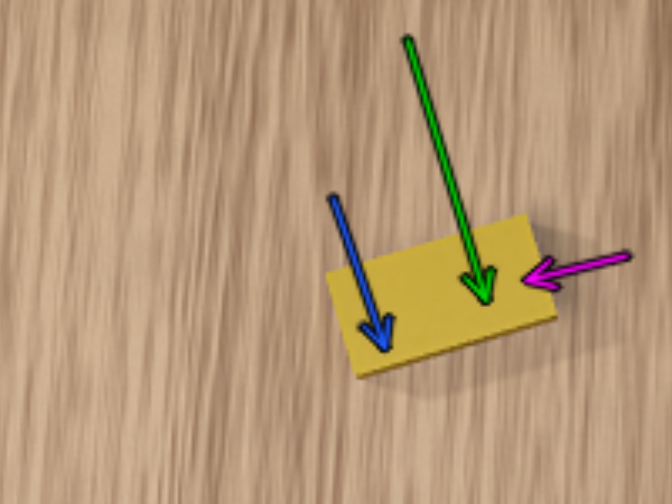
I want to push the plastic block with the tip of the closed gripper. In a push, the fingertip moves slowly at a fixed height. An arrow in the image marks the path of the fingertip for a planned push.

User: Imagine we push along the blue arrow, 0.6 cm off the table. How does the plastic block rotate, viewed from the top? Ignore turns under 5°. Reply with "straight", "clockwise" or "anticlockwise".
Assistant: anticlockwise
